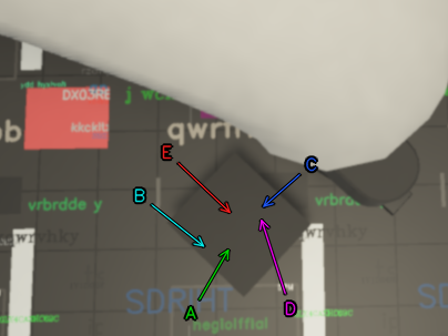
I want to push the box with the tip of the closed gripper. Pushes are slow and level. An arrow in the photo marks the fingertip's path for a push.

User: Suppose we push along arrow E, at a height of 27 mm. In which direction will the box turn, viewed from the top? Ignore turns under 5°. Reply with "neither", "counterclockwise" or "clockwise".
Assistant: neither
